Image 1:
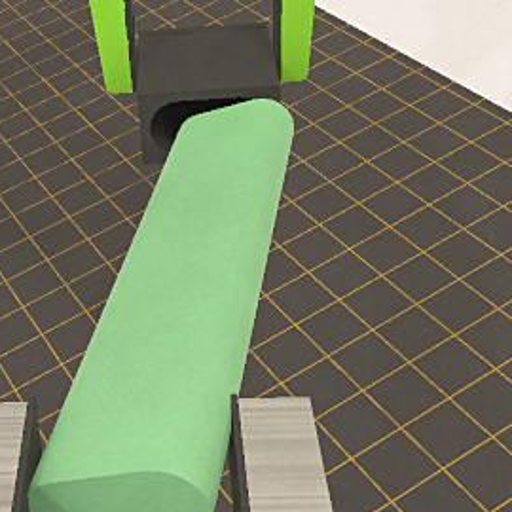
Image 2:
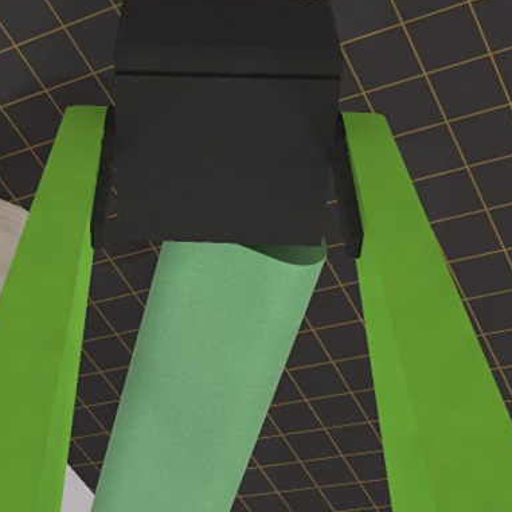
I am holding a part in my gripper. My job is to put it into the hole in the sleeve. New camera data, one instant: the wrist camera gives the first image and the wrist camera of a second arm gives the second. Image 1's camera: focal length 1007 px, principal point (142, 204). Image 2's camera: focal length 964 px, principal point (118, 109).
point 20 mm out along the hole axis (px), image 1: (213, 169)
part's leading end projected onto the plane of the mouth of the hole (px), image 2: (251, 206)
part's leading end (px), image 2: (250, 224)
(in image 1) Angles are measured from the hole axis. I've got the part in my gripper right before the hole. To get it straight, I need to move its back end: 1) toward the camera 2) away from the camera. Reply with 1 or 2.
2
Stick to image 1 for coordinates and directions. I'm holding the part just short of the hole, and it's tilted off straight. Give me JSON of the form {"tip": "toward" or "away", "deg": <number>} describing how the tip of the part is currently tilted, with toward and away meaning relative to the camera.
{"tip": "away", "deg": 4}
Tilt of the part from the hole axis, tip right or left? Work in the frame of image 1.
right
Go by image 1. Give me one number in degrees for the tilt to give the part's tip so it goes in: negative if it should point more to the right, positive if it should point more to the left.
+12°
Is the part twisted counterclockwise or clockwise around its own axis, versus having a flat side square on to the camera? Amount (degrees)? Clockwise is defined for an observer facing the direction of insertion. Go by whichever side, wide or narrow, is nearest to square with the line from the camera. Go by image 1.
35 degrees counterclockwise
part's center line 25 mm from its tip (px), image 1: (219, 184)
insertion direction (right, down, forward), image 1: [0.01, -0.56, 0.83]
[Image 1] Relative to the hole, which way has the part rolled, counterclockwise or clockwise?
counterclockwise
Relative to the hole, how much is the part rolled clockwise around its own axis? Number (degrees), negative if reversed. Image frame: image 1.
-18
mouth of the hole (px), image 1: (209, 126)
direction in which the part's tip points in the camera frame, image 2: [0.19, -0.85, -0.49]
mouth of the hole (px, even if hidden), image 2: (218, 206)
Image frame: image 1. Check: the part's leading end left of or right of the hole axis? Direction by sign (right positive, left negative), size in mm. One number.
5.9
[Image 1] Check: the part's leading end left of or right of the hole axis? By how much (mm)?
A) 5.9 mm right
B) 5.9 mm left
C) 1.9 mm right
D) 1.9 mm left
A
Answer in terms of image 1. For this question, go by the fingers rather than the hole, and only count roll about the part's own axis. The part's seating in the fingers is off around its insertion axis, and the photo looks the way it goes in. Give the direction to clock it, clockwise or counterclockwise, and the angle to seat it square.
clockwise, 20°
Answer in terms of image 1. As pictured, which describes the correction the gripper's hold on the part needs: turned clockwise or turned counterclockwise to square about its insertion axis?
It needs to be turned clockwise.
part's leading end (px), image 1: (235, 133)
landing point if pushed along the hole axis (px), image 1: (233, 125)
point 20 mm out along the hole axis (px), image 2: (214, 288)
